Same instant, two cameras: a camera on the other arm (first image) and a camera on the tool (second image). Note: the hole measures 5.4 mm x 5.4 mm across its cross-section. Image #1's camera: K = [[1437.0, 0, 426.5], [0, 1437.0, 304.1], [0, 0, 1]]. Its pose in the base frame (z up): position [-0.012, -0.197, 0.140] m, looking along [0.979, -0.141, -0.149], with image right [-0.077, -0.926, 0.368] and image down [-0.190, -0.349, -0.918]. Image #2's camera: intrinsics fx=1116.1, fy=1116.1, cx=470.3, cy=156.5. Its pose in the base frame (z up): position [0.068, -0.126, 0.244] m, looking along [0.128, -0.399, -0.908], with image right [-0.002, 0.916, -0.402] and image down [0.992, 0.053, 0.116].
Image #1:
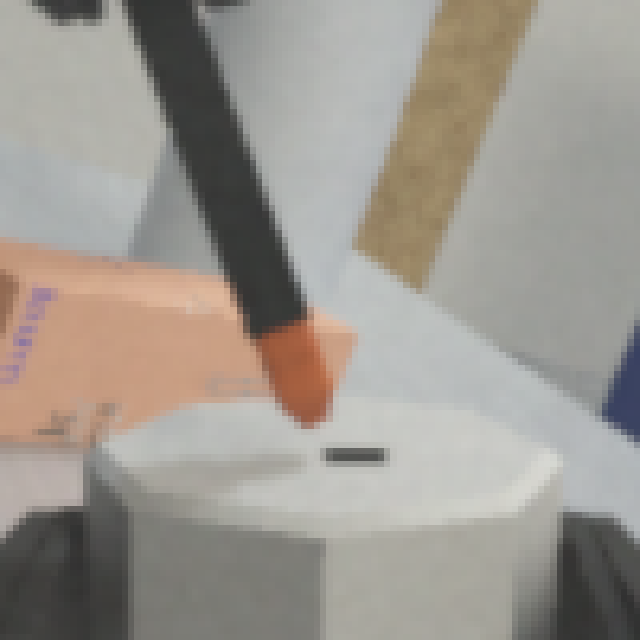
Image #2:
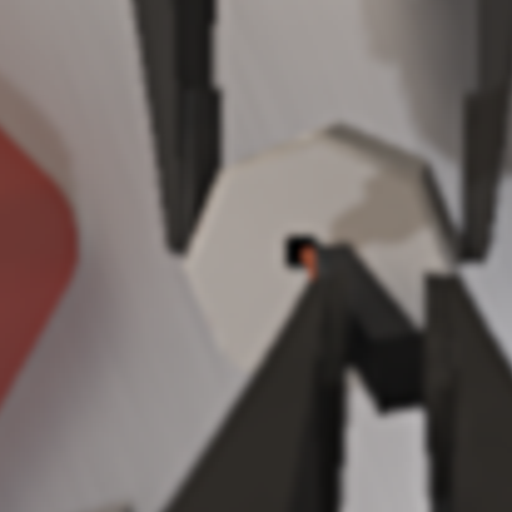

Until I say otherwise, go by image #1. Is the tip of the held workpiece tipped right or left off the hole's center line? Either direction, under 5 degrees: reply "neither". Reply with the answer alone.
right
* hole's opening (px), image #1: (355, 455)
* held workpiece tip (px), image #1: (316, 422)
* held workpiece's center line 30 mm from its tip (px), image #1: (186, 75)
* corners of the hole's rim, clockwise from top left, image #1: (323, 446), (386, 447), (389, 464), (322, 464)
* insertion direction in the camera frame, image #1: [-0.03, 0.99, 0.17]
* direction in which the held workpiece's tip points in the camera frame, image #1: [0.33, 0.93, 0.17]
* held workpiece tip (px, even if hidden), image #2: (320, 257)
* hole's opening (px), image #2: (302, 252)
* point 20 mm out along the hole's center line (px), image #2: (268, 288)
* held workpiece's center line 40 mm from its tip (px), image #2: (381, 346)
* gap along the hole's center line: 2.7 mm
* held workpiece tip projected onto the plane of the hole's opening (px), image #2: (324, 252)
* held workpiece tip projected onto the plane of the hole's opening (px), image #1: (315, 455)

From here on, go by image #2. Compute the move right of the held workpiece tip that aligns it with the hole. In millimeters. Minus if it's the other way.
-3.3

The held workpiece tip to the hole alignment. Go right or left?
left
